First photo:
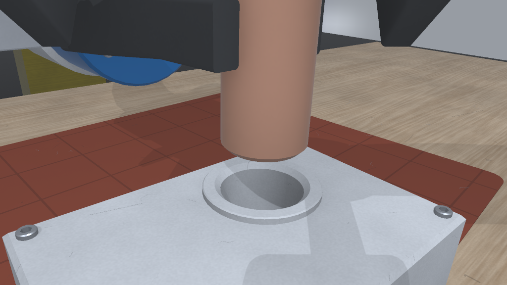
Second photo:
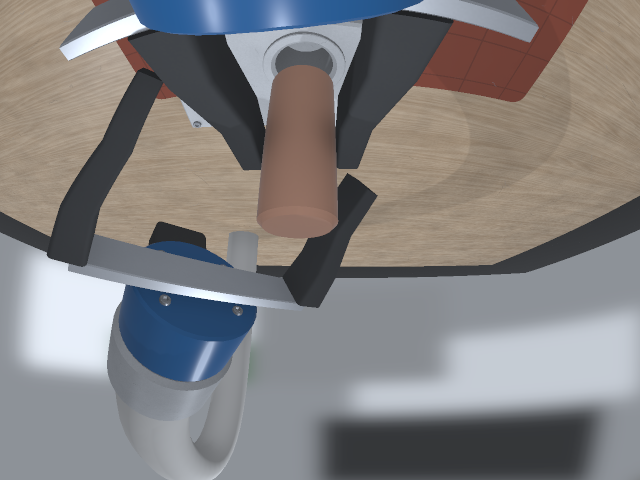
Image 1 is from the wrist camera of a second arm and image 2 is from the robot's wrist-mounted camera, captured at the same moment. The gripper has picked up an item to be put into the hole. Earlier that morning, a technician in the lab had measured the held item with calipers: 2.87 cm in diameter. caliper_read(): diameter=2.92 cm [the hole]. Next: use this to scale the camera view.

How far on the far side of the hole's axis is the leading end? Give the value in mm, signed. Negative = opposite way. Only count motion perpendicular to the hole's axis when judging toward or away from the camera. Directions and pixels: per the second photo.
0
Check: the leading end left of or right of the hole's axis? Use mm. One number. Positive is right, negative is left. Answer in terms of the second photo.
0
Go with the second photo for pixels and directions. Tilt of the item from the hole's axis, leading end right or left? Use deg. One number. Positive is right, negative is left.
0
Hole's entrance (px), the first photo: (262, 183)
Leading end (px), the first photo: (263, 145)
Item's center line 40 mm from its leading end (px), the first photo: (269, 20)
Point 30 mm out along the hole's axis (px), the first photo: (266, 100)
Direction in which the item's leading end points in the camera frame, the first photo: [-0.03, 0.92, 0.40]
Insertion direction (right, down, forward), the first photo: [-0.03, 0.91, 0.40]
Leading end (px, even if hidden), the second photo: (302, 85)
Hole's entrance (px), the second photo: (303, 67)
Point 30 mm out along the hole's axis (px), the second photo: (301, 108)
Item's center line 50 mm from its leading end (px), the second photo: (298, 174)
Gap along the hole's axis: 14 mm
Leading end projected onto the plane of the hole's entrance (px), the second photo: (303, 67)
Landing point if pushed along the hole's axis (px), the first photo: (262, 183)
